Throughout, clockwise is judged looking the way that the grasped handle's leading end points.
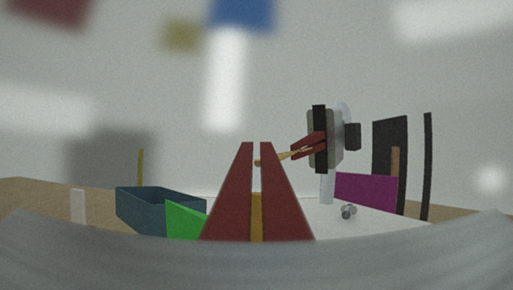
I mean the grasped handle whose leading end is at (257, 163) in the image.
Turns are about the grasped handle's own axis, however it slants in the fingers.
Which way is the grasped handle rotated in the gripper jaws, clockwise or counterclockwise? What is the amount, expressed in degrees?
clockwise, 6 degrees
